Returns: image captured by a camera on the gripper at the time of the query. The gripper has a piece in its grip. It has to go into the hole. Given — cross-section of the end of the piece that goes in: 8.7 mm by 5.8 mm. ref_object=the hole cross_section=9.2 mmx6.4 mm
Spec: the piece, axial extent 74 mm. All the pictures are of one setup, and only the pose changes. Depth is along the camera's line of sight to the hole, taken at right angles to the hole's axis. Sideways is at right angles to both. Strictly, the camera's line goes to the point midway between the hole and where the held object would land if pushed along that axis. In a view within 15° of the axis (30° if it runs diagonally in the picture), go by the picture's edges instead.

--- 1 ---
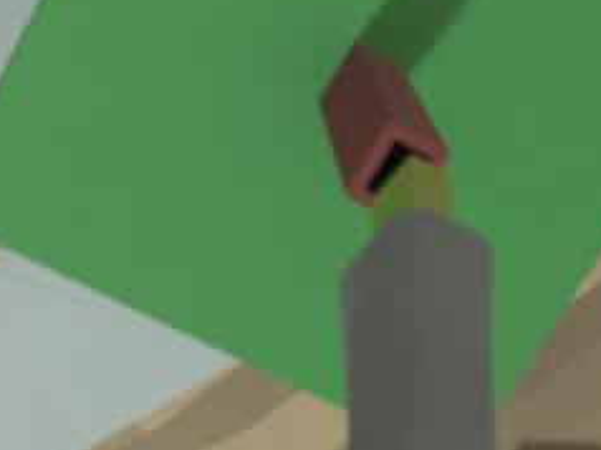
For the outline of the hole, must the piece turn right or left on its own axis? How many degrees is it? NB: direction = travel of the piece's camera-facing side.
3° left
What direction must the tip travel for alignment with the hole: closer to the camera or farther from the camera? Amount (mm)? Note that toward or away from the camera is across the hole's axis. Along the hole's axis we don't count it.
8.0 mm farther
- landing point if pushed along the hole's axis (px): (384, 124)

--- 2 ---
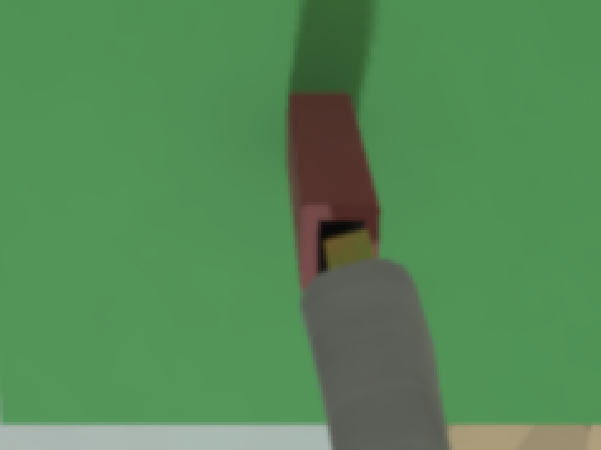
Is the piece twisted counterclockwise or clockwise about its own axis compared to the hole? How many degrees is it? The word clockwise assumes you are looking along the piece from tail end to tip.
18° counterclockwise
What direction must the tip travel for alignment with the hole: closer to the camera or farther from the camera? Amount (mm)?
1.0 mm farther
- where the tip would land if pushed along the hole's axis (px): (350, 241)
